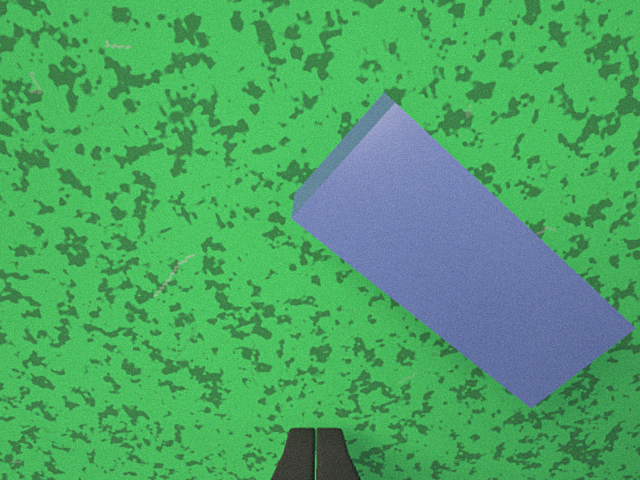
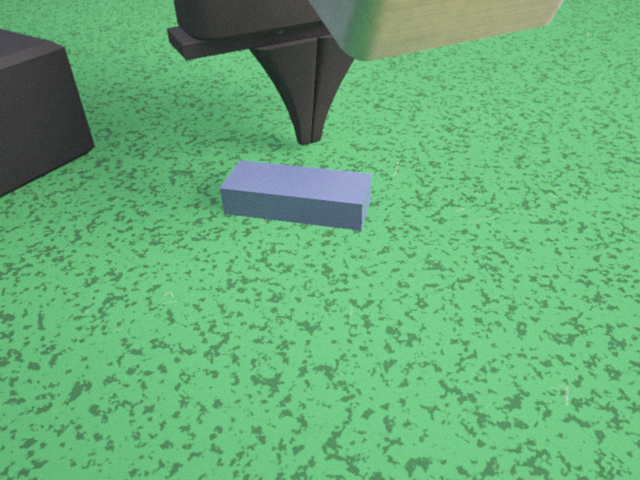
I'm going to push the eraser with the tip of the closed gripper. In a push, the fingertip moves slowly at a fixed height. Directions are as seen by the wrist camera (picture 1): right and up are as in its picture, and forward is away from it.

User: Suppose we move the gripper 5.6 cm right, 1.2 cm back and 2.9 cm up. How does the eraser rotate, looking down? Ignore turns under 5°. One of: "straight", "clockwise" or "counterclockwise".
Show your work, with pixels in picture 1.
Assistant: The push goes from (315, 434) to (638, 294).
In picture 1, it goes mostly right.
The center of mass is at (461, 259). Projected to the push's height, it's at (459, 255).
The push's line passes below the center of mass.
Pushing right, below the center of mass, turns it counterclockwise.
Answer: counterclockwise

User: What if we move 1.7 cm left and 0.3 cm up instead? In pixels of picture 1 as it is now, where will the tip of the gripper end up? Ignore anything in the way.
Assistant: (227, 421)

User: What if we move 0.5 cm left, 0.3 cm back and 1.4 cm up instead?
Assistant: (288, 367)
